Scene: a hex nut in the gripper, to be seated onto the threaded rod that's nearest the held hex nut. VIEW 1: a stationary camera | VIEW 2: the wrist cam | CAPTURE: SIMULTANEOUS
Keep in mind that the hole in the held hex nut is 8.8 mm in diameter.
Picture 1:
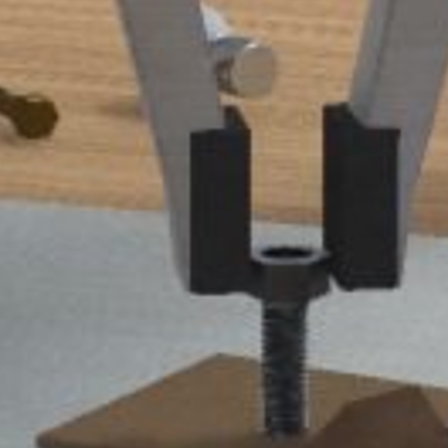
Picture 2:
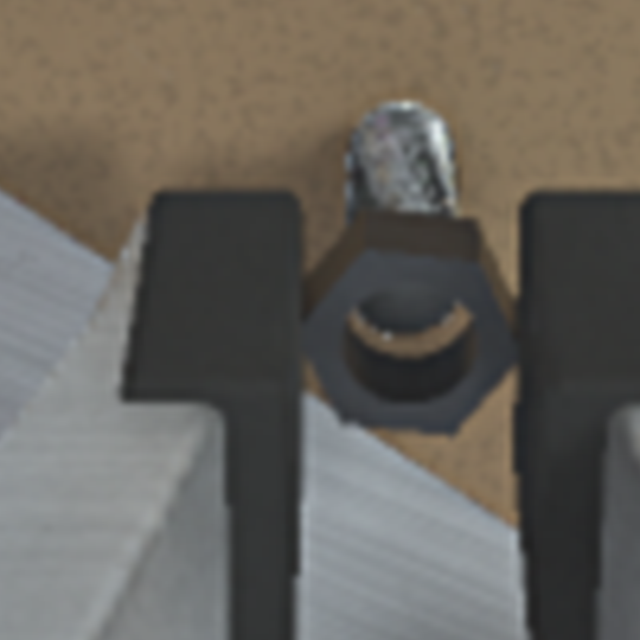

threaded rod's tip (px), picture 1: [284, 301]
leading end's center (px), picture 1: [286, 293]
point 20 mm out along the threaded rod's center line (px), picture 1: [284, 181]
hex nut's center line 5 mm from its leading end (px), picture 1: [286, 263]
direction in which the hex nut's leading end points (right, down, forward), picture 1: [-0.03, 0.96, 0.29]
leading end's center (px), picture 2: [408, 297]
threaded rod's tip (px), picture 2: [403, 287]
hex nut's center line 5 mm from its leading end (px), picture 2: [409, 332]
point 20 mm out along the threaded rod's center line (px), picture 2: [406, 436]
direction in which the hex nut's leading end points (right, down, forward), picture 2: [0.00, -0.46, 0.89]
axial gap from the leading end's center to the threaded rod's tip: 1 mm
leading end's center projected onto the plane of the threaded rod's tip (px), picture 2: [408, 288]
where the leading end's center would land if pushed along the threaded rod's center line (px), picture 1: [286, 301]
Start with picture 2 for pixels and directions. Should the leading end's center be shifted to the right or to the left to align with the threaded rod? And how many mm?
0 mm
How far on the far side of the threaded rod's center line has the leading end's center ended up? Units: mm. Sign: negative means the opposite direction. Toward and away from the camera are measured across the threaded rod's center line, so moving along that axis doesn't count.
0
